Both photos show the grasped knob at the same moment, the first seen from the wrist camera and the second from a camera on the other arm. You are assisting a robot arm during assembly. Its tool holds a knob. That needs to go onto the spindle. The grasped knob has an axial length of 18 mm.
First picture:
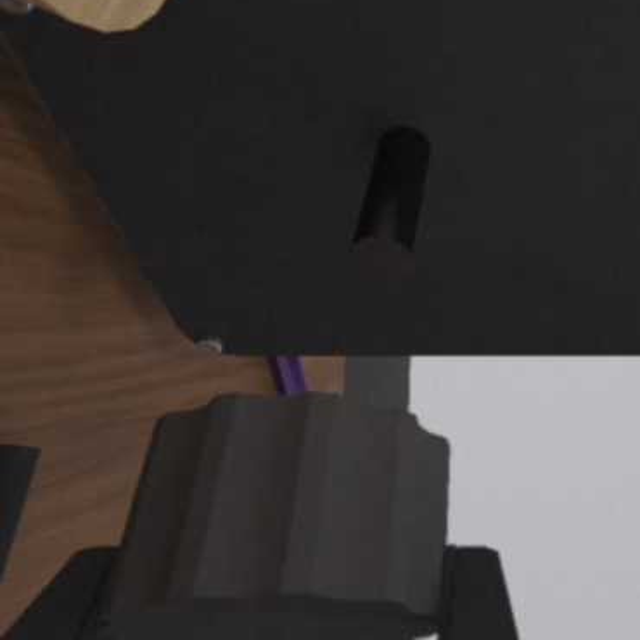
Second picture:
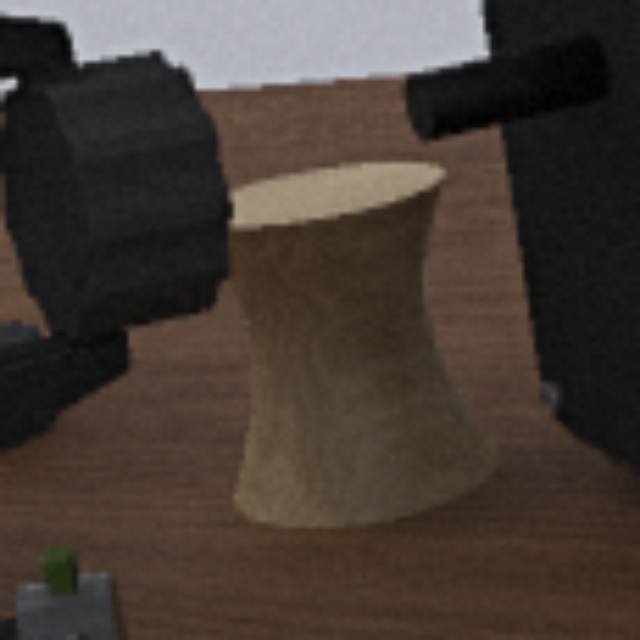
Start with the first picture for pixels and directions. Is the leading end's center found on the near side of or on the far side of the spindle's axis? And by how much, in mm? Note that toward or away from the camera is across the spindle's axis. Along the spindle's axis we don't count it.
Near side, 1.6 mm
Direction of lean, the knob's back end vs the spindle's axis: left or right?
Right
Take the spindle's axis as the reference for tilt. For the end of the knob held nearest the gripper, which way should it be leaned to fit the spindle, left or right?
left
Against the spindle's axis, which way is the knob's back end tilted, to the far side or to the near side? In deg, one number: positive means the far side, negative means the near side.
6
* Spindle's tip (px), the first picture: (380, 257)
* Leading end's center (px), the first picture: (306, 452)
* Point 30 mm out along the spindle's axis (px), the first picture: (338, 451)
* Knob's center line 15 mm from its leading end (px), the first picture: (283, 600)
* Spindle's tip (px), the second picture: (418, 108)
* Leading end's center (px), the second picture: (177, 182)
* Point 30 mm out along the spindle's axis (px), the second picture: (191, 160)
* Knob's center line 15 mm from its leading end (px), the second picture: (62, 204)
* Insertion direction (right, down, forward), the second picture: [0.92, -0.19, 0.35]
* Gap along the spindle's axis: 31.5 mm
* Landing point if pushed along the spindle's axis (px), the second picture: (413, 127)
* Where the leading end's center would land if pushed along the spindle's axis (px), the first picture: (358, 245)
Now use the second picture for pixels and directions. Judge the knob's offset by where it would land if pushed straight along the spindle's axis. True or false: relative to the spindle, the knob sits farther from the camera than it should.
True
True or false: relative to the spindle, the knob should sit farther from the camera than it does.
False
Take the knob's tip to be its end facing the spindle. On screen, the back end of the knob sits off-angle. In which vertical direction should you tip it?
Down
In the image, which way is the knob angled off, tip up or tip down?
Tip down
